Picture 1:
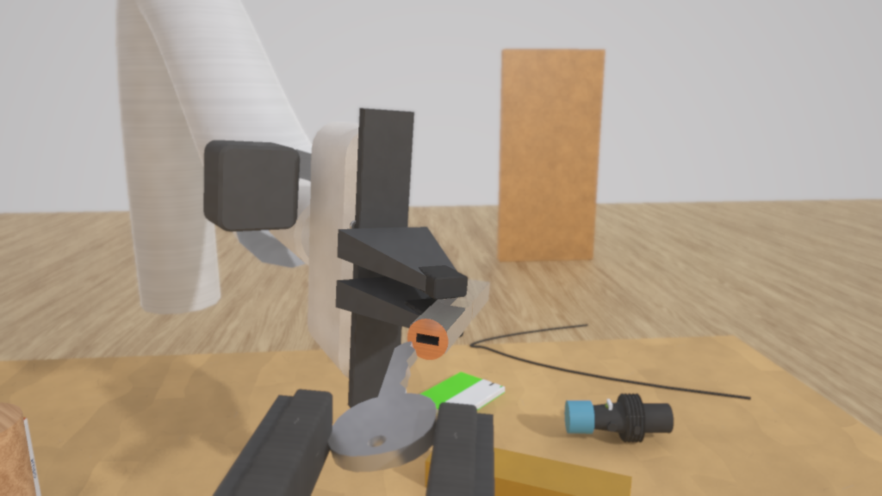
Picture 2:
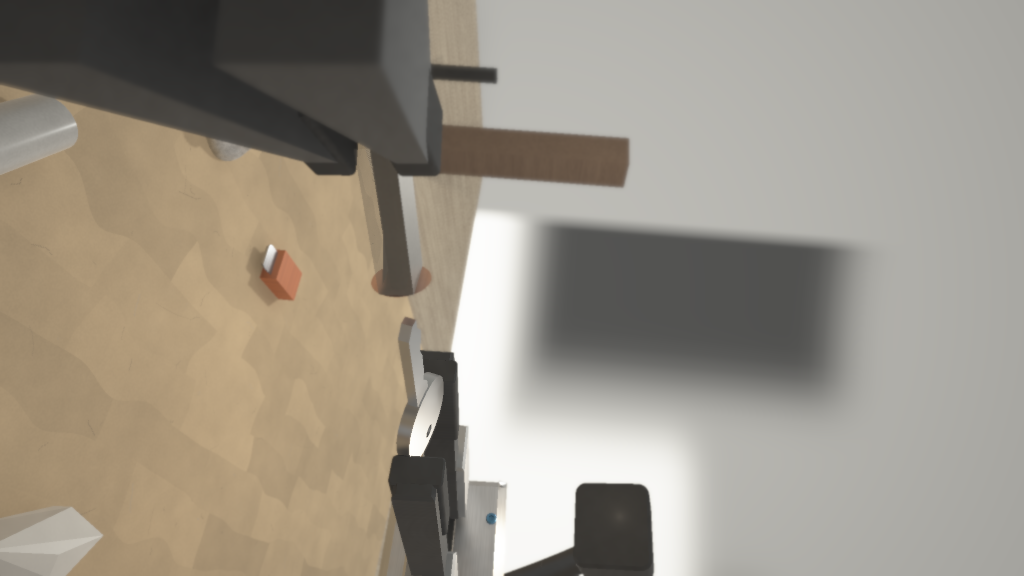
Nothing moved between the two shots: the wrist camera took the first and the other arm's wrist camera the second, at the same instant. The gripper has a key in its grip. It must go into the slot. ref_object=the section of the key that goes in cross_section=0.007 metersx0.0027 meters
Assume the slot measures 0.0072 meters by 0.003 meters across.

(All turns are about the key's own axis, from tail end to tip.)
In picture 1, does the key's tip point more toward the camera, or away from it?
away

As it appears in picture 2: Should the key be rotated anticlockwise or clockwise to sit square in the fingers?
anticlockwise

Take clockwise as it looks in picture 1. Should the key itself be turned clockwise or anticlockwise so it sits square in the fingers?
clockwise
